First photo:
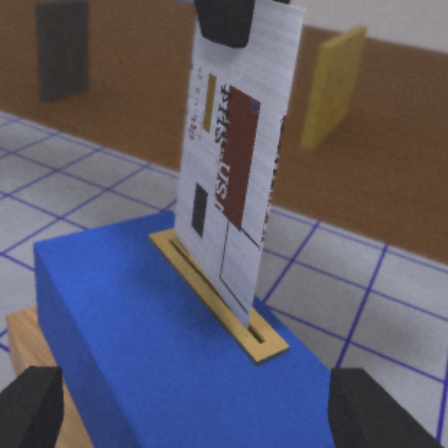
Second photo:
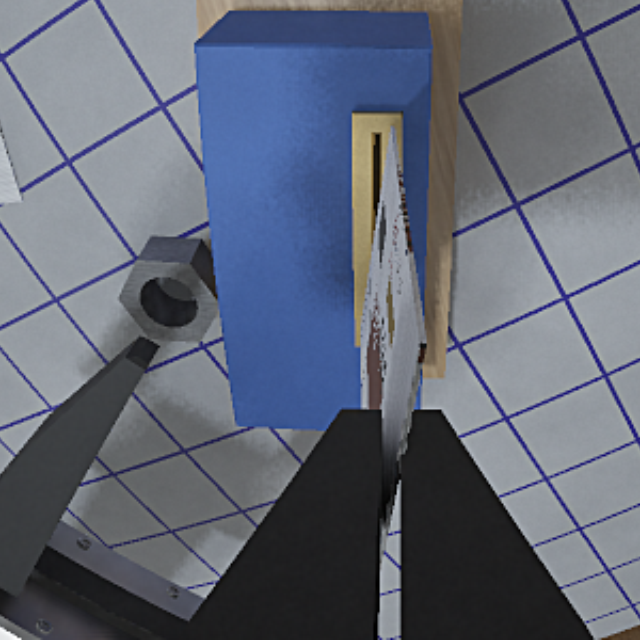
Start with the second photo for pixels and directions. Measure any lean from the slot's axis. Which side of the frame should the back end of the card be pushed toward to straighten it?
Left
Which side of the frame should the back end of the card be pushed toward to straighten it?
Left
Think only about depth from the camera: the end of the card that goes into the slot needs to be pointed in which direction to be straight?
Toward the camera
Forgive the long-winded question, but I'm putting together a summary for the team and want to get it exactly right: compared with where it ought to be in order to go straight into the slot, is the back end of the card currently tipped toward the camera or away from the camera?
Toward
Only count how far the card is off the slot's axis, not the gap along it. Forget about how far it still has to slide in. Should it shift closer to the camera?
No
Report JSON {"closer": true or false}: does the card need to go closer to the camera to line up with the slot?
{"closer": false}
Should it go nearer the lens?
No
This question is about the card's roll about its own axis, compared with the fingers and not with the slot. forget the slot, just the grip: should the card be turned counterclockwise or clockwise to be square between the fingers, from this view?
counterclockwise
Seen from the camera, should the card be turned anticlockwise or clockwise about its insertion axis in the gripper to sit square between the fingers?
Anticlockwise
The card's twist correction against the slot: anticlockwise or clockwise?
The twist correction is anticlockwise.
